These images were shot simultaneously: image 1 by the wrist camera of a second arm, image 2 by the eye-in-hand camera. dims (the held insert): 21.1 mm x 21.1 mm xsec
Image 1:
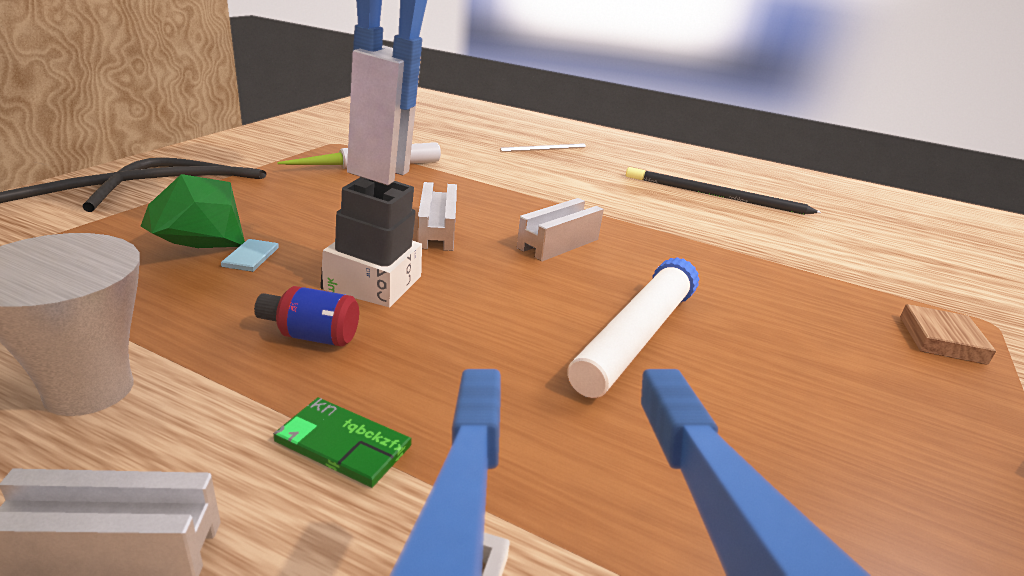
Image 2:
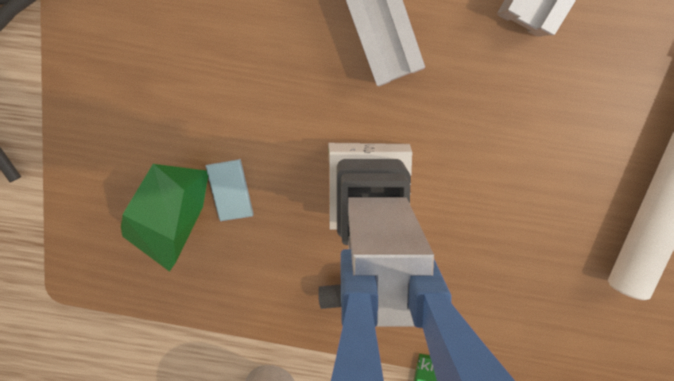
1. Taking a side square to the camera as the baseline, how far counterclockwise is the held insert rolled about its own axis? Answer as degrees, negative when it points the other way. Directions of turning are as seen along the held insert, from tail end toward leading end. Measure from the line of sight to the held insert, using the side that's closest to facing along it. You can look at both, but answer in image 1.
-27

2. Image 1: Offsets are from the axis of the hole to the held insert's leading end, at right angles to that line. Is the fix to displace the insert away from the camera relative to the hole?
Yes

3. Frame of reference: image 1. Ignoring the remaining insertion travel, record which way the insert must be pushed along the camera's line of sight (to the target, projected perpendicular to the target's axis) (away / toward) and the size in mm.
Away, 1.3 mm
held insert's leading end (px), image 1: (378, 172)
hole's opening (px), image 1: (379, 188)
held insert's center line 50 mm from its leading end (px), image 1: (387, 63)
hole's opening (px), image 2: (375, 213)
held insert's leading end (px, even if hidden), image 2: (376, 224)
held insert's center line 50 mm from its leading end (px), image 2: (390, 284)
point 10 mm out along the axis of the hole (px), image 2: (377, 222)
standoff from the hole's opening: 8.2 mm
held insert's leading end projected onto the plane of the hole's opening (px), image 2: (375, 217)
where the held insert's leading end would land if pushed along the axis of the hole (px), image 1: (377, 188)

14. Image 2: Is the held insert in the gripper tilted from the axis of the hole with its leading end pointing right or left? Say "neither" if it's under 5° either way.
neither
